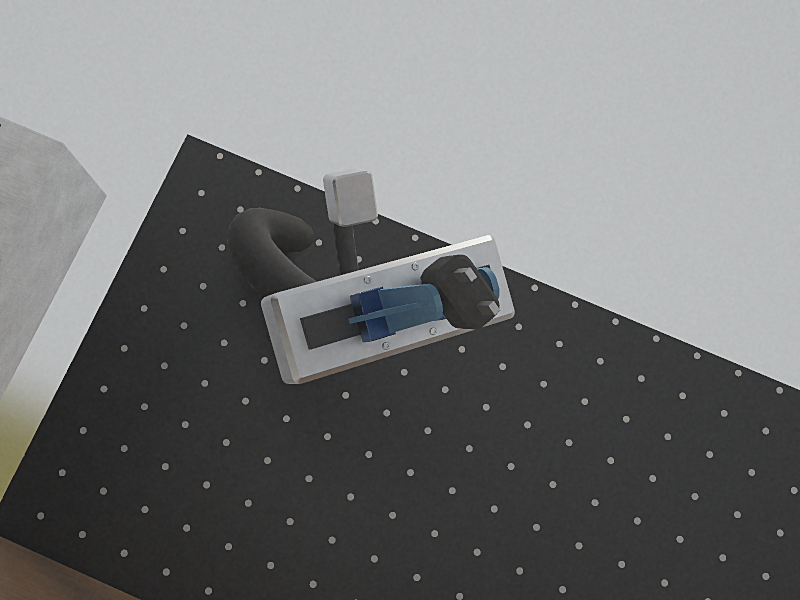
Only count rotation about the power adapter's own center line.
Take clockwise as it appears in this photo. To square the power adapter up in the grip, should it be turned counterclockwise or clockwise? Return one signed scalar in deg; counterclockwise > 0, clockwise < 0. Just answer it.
-22
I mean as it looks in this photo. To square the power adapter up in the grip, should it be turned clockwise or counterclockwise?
Clockwise
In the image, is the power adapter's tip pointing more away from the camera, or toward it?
Toward
